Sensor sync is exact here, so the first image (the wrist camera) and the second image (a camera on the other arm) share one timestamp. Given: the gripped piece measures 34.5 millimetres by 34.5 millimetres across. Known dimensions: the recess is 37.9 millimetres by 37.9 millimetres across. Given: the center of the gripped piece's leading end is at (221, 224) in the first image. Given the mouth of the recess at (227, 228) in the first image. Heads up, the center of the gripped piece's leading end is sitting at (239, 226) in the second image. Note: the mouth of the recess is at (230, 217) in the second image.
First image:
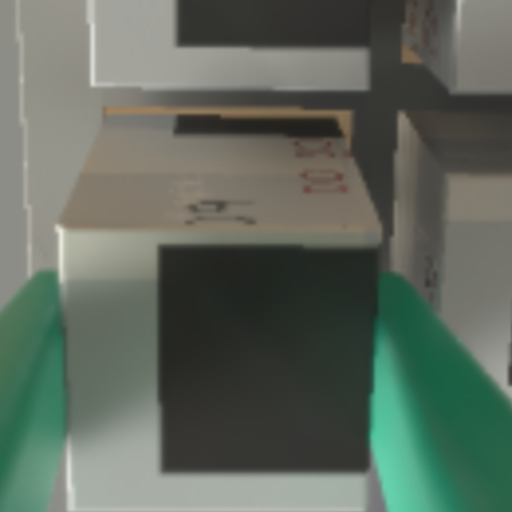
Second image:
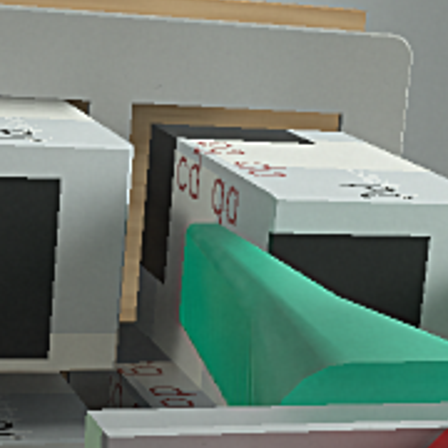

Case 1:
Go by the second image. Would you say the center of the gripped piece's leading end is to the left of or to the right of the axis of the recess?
right

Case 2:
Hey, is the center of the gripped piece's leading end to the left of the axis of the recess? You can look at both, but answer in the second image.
no

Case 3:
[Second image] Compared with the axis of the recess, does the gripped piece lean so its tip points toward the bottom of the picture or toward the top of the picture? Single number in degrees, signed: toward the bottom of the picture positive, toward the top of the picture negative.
0

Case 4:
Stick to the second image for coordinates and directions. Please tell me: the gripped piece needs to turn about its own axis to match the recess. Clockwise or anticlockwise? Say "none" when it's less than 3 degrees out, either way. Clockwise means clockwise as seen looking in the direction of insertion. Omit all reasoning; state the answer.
none

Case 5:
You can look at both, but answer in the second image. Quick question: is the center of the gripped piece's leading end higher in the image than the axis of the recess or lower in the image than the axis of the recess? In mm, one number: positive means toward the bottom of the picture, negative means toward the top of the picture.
1

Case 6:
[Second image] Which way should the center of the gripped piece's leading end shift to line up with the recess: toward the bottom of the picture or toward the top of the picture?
up
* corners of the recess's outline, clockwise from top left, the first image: (103, 106), (352, 110), (342, 341), (108, 340)
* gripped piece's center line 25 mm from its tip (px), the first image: (220, 275)
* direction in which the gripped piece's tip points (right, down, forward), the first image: [-0.04, -0.34, 0.94]
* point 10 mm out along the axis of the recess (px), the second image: (249, 229)
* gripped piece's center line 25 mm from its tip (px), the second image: (289, 260)
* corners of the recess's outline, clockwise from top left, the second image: (132, 102), (342, 113), (320, 322), (115, 322)
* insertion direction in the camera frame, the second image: [-0.39, -0.23, 0.89]
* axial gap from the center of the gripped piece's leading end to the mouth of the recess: 2 mm
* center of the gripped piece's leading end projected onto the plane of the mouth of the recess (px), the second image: (235, 223)
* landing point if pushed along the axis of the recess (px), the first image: (221, 221)
